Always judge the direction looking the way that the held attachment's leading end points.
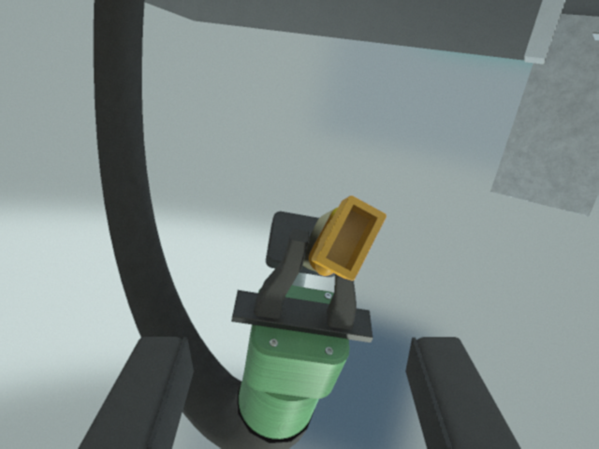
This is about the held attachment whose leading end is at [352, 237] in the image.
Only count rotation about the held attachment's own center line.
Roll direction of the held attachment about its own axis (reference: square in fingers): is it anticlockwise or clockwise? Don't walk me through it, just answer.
Anticlockwise
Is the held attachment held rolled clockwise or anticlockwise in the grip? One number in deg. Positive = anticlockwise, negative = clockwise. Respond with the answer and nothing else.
19
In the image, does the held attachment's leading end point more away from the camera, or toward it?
Toward
